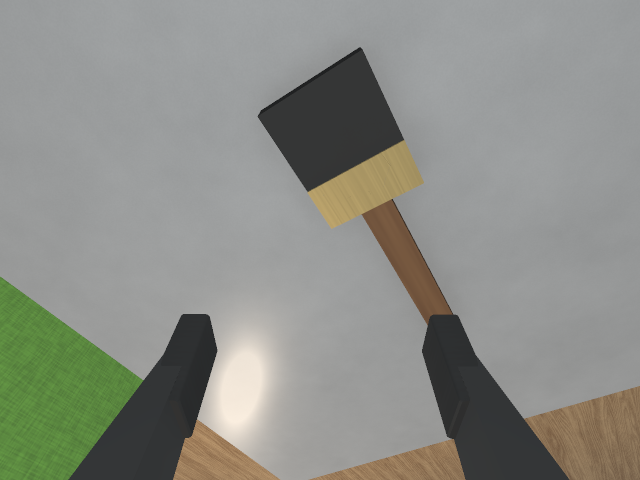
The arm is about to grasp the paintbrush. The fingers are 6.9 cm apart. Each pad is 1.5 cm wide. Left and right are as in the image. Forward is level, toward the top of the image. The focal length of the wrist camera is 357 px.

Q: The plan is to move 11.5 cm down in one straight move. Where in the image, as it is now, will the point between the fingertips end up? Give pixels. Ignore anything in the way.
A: [320, 186]

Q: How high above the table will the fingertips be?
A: -1.2 cm

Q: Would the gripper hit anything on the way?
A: Yes.
